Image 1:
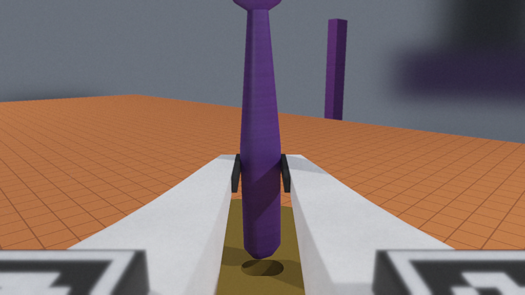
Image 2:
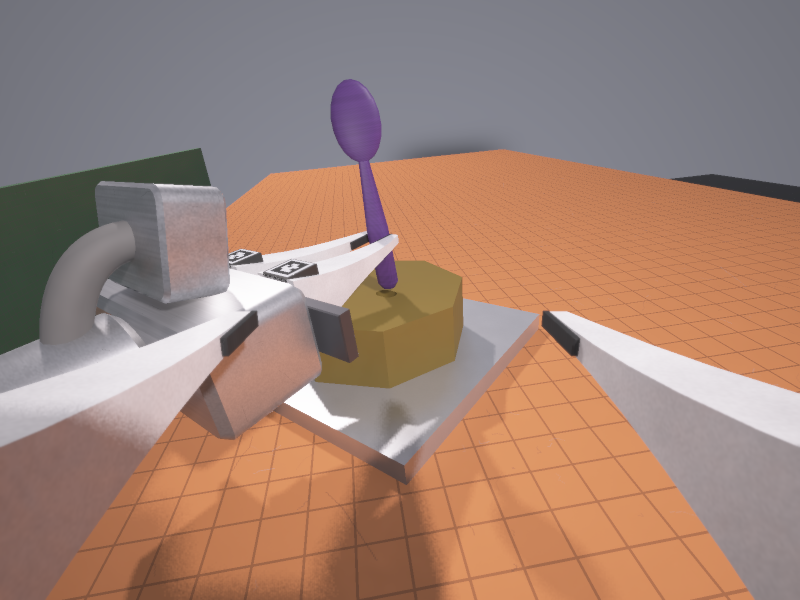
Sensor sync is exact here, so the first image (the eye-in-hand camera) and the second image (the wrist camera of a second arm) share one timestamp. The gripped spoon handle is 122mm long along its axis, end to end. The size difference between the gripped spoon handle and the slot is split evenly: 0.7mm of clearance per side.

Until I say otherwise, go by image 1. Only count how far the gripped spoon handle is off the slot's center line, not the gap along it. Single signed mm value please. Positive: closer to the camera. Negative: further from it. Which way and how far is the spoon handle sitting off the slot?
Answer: -3
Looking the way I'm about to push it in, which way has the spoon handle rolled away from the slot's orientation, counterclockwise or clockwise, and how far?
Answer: Counterclockwise, 24.5°.
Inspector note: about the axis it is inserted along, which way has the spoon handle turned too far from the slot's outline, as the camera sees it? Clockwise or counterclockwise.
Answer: counterclockwise
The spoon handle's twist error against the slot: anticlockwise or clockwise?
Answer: The twist error is anticlockwise.
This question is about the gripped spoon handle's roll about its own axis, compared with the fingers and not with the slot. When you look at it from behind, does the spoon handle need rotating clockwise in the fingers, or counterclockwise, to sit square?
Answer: clockwise
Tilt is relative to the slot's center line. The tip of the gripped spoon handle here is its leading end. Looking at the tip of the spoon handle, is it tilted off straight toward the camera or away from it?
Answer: Away
